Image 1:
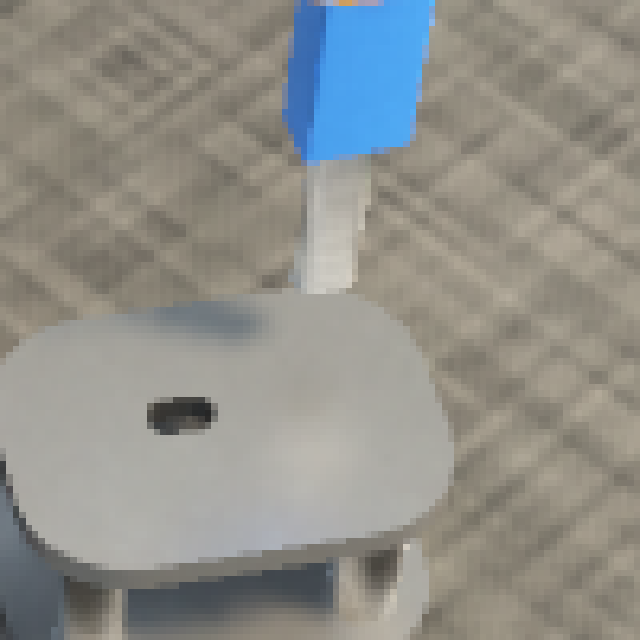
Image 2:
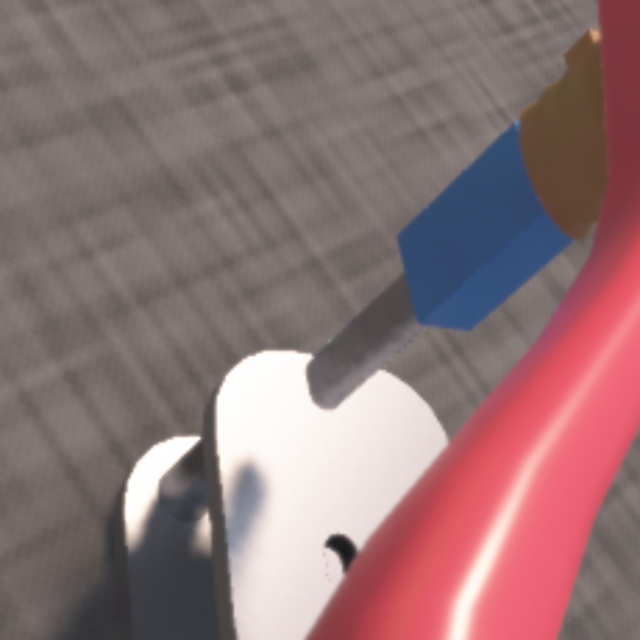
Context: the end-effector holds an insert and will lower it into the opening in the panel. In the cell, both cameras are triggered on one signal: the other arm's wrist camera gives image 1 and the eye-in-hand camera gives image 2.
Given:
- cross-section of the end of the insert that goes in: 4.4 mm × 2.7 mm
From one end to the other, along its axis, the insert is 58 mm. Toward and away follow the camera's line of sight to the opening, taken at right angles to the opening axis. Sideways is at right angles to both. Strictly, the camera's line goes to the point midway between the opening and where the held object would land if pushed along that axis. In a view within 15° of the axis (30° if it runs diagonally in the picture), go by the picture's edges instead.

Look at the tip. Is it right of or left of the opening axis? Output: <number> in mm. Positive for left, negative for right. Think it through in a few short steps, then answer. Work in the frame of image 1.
Tip at (323, 278), opening at (180, 415)
Gap along the axis ≈ 6.9 mm
Pushed straight in, it lands at (314, 342)
Its miss has a component of 123.8 px right
Scale that way ≈ 14.44 px/mm
Offset = 123.8 / 14.44 = 8.6 mm
Answer: -8.6

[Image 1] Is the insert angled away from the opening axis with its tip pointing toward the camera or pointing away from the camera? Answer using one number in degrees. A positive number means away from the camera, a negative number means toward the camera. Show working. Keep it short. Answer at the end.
If it were straight, the insert would be seen about 41° from end-on
It's seen about 41° from end-on
Its back end leans 41 - 41 = 0°
Answer: 0

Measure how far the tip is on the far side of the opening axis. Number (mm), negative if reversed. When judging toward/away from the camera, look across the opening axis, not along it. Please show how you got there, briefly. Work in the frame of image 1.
Image 1: tip at (323, 278), opening at (180, 415)
Image 2: tip at (321, 385), opening at (343, 564)
Let g be the gap along the axis, d the offset away from image 1's camera, and s the offset to the right in image 1
s ≈ 8.6 mm
In image 1 it looks 10.4 mm out along the axis: 0.63 g + 0.78 d - 0.02 s = 10.4
In image 2 it looks 6.3 mm out along the axis: 0.65 g - 0.44 d + 0.62 s = 6.3
Solving: g = 6.9 mm, d = 8.0 mm
Answer: 8.0
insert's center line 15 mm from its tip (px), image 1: (345, 129)
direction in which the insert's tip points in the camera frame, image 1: [0.03, 0.64, 0.76]
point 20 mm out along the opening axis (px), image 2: (497, 443)
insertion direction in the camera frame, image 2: [-0.58, 0.59, 0.56]
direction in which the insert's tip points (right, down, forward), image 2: [-0.58, 0.59, 0.56]
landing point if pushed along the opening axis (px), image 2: (275, 427)

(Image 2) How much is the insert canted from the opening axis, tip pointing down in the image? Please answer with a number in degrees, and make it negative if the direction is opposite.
0

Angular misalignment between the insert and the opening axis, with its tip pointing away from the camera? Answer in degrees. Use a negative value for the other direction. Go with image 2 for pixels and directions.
0
